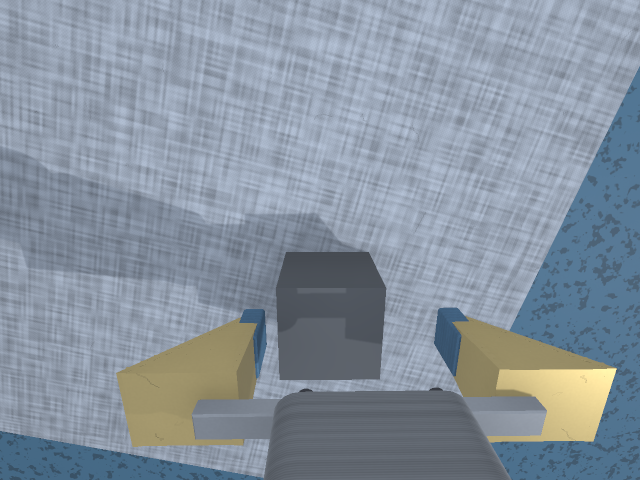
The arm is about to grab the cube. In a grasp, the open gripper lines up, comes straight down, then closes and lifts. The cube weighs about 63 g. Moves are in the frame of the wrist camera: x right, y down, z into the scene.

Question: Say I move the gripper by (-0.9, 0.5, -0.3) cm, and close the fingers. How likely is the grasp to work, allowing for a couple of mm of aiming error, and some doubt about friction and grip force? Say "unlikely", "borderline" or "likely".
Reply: borderline
